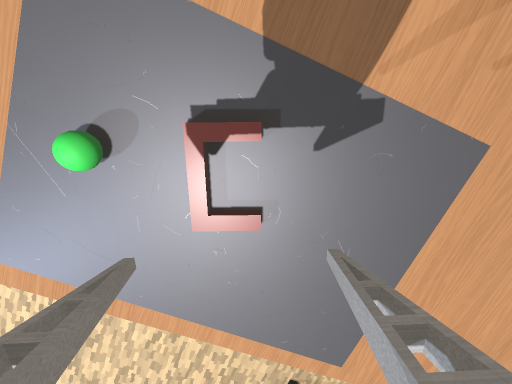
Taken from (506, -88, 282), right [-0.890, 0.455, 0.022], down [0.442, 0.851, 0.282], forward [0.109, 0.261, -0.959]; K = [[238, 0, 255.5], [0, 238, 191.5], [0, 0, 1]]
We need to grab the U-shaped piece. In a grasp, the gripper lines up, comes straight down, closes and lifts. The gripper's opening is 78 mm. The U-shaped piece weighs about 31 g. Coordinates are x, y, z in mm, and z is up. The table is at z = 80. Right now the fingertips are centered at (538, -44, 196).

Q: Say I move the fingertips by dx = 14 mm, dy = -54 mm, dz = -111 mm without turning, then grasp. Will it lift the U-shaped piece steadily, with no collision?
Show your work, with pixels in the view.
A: Open fingertips: (145, 139) and (243, 135)
Their height above the table: 5 mm
Way in: a finger hits the U-shaped piece at (243, 139).
Answer: No.

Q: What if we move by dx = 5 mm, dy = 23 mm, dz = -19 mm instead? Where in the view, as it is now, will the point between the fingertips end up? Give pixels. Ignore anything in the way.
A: (247, 278)

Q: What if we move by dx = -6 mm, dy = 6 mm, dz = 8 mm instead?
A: (251, 276)
